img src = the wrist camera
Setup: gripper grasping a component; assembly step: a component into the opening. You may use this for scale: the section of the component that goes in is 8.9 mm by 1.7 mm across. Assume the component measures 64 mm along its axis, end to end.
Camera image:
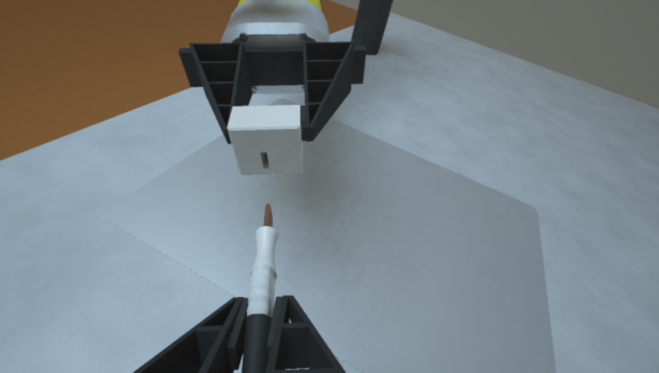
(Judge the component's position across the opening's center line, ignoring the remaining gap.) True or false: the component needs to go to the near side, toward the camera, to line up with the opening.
False
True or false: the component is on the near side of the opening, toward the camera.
True
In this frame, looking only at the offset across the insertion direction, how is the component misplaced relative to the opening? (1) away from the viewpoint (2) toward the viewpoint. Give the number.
2
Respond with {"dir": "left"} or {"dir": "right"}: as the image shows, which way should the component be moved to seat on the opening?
{"dir": "left"}
